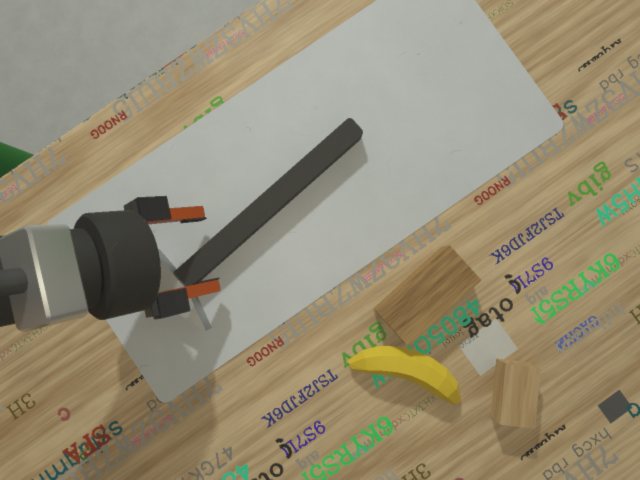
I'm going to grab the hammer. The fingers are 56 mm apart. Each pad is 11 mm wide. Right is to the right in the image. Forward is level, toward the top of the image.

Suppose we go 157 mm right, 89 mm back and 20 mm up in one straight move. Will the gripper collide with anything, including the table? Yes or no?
No
